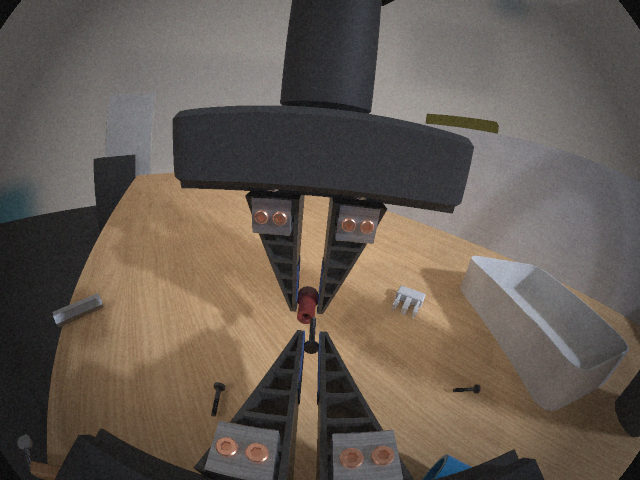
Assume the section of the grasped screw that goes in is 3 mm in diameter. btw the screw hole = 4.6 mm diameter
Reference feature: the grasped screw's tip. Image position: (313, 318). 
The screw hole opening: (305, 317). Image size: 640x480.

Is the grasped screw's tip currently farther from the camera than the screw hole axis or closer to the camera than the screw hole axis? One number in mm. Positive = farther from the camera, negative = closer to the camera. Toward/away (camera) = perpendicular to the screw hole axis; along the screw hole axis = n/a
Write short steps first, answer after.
Tip at (313, 318), screw hole at (305, 317)
Gap along the axis ≈ 3.1 mm
Pushed straight in, it lands at (313, 315)
Its miss has a component of 2.9 px closer to the camera
Scale that way ≈ 1.41 px/mm
Offset = 2.9 / 1.41 = 2.1 mm
Answer: -2.1

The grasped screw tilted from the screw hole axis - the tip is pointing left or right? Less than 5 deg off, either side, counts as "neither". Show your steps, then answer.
Tip at (313, 318)
20 mm back along its center line: (311, 345)
If it were straight, that would be at (311, 345)
The difference has a component of 0.3 px left
At about 2.17 px/mm, that's 0.3 / 2.17 = 0.1 mm
Its tail end leans asin(0.1 / 20) = 0° that way
Answer: neither
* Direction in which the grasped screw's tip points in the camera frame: [0.02, -0.35, 0.94]
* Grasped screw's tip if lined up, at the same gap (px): (305, 321)
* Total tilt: 0 deg
